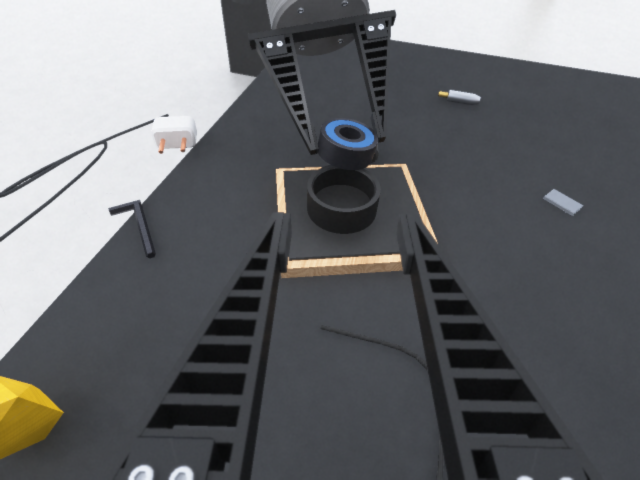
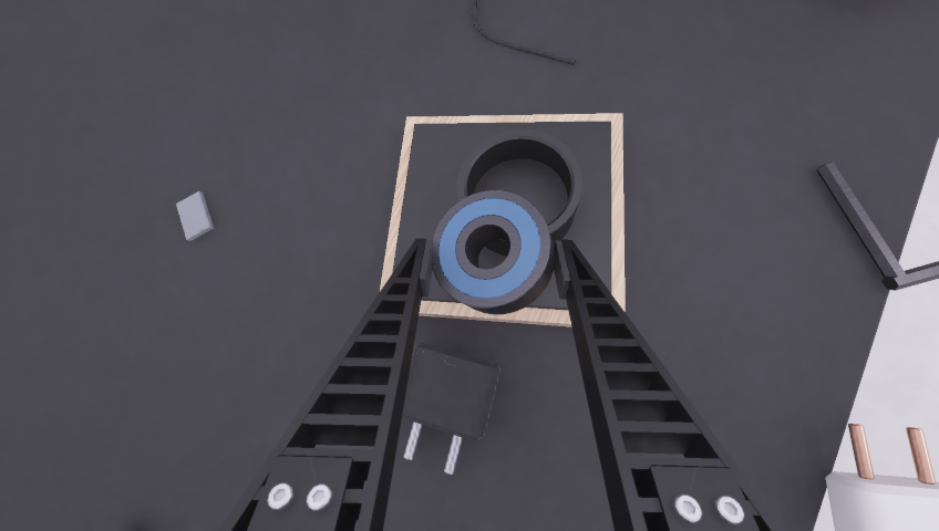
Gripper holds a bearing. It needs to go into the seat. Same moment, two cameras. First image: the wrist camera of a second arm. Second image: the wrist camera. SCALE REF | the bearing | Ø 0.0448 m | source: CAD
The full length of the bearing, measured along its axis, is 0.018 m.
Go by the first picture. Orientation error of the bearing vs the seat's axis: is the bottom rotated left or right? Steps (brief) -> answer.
Bottom at [344, 152]
10 mm back along its center line: [347, 142]
If it were straight, that would be at [345, 142]
The difference has a component of 1.8 px right
At about 1.29 px/mm, that's 1.8 / 1.29 = 1.4 mm
Its top leans asin(1.4 / 10) = 8° that way, so its bottom points left
Final answer: Left
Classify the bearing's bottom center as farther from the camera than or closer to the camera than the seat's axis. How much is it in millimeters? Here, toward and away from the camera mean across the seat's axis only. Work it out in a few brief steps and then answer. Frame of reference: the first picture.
The first picture: bottom at [344, 152], seat at [344, 186]
The second picture: bottom at [498, 259], seat at [517, 183]
Let g be the gap along the axis, d the offset away from the first picture's camera, and s the offset to the right in the first picture
s ≈ -1.9 mm
In the first picture it looks 26.1 mm out along the axis: 0.77 g + 0.64 d = 26.1
In the second picture it looks -29.5 mm out along the axis: 0.46 g - 0.84 d + 0.28 s = -29.5
Solving: g = 3.6 mm, d = 36.5 mm
Final answer: 36.5 mm farther
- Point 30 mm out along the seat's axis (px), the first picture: [347, 152]
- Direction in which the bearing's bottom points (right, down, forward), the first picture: [-0.18, 0.68, 0.71]
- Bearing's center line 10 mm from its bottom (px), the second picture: [492, 252]
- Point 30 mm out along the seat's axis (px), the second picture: [515, 143]
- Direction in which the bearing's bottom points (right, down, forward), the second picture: [0.30, 0.25, 0.92]
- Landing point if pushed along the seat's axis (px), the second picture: [499, 261]
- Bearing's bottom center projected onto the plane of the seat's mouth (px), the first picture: [344, 156]
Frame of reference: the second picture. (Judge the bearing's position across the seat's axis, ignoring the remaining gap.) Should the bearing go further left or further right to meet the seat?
right
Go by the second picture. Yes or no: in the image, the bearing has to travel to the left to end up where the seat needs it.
No
